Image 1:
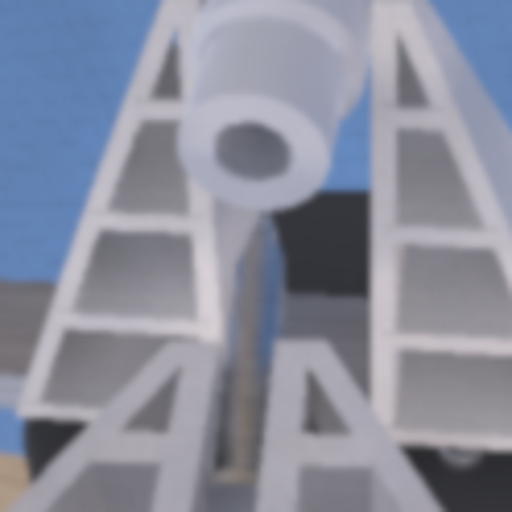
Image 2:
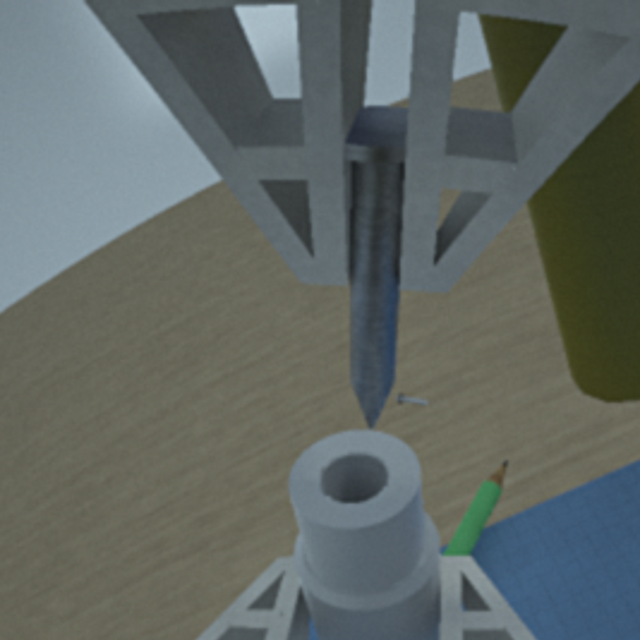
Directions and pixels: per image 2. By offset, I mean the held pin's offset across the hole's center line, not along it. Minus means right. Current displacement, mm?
-2.1 mm
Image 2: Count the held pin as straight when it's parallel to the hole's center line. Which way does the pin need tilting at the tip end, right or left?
Right
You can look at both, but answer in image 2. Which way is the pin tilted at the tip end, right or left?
Left
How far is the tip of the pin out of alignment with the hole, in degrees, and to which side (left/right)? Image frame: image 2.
6 degrees, left
